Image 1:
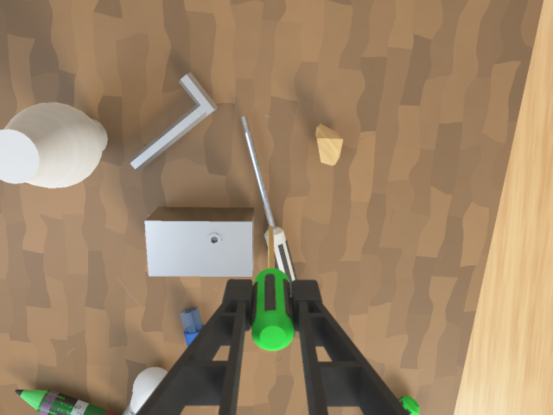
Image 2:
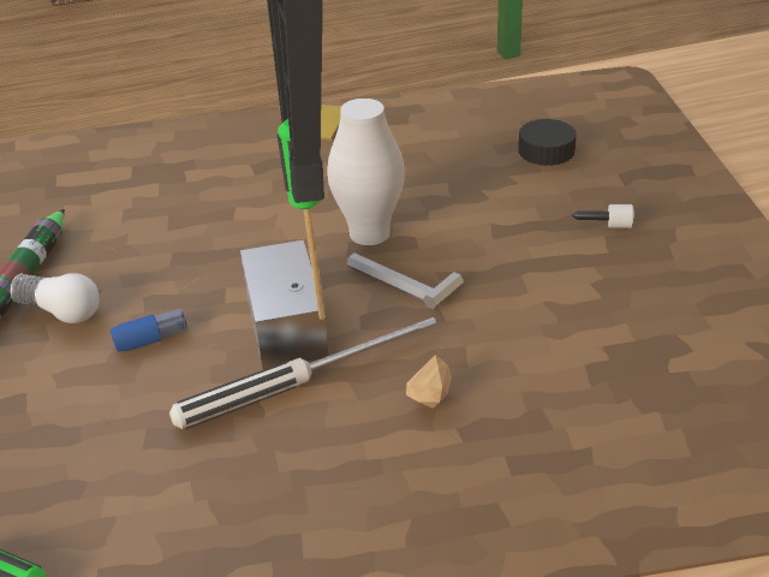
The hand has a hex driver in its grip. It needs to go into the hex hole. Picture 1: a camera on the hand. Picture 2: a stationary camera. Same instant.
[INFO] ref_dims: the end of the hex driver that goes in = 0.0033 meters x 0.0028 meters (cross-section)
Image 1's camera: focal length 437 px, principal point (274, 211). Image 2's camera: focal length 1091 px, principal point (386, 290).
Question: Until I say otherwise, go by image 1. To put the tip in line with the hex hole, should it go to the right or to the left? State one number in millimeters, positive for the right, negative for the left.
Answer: -31.1
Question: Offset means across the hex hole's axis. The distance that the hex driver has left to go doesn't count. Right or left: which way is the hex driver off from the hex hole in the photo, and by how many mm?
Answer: Right, 31.1 mm
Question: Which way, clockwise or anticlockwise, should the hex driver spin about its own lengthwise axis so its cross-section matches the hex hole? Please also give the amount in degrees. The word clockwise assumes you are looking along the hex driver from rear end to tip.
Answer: Hard to tell from this view: somewhere between 18.0 degrees clockwise and 27.0 degrees anticlockwise. I'd look again from closer, or from another side.
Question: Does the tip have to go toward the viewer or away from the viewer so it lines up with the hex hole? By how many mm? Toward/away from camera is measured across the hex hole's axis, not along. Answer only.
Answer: away, 14.6 mm
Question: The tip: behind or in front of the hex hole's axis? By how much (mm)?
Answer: in front, 14.6 mm
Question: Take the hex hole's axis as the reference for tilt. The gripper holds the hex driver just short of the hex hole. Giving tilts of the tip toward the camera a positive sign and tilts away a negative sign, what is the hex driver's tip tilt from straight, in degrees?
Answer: +1.9°
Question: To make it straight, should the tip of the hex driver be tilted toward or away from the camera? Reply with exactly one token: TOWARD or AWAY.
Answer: AWAY
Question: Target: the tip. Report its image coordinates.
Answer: (270, 227)
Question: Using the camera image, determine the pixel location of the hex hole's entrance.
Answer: (214, 240)
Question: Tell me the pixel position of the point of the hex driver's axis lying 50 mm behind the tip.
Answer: (271, 263)
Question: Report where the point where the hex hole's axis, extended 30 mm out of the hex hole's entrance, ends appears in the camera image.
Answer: (207, 258)
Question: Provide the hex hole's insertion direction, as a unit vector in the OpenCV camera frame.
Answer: [-0.01, -0.27, 0.96]
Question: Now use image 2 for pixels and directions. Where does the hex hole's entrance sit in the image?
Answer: (294, 285)
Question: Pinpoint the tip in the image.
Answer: (322, 317)
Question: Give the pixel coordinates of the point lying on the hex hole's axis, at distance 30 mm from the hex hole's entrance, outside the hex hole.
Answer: (289, 238)
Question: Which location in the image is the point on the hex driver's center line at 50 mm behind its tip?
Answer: (310, 236)
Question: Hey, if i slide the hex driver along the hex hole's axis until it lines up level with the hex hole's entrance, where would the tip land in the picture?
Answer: (322, 322)
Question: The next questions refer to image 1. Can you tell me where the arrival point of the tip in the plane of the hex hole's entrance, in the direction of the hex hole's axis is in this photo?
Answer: (270, 226)
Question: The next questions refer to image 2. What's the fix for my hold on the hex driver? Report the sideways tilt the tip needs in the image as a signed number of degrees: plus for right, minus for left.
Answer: -1.9°
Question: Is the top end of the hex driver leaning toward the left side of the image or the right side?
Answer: Left side
